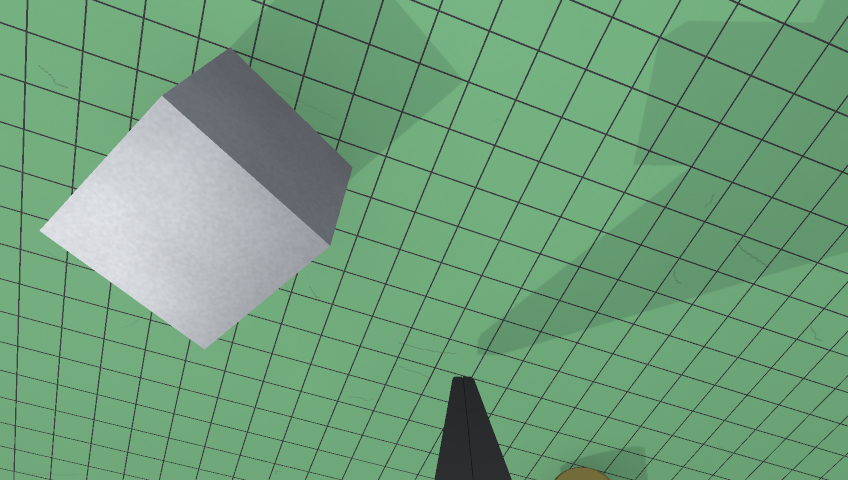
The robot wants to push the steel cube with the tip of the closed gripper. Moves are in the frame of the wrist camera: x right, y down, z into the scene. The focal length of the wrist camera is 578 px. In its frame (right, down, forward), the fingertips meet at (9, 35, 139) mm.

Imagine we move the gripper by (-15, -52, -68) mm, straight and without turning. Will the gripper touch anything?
No.
